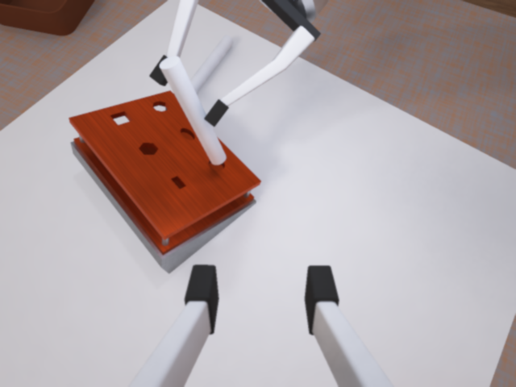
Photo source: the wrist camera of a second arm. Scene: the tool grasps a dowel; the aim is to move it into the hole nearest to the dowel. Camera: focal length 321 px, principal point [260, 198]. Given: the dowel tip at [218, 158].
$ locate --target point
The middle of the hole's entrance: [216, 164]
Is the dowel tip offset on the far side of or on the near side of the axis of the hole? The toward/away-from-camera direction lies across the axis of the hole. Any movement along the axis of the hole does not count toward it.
Near side
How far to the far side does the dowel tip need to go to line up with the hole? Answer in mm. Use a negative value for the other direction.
2.5
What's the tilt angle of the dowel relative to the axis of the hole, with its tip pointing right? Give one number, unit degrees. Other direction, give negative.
29
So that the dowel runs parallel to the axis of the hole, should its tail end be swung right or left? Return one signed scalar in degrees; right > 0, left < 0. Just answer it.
29
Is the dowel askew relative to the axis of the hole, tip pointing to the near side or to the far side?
Far side
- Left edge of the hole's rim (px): [208, 162]
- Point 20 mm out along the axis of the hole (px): [221, 147]
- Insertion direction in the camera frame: [-0.27, 0.59, 0.76]
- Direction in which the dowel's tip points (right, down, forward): [0.24, 0.57, 0.78]
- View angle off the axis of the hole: 44°
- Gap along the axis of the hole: 9.3 mm
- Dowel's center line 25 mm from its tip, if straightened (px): [224, 135]
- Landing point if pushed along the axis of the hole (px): [216, 166]
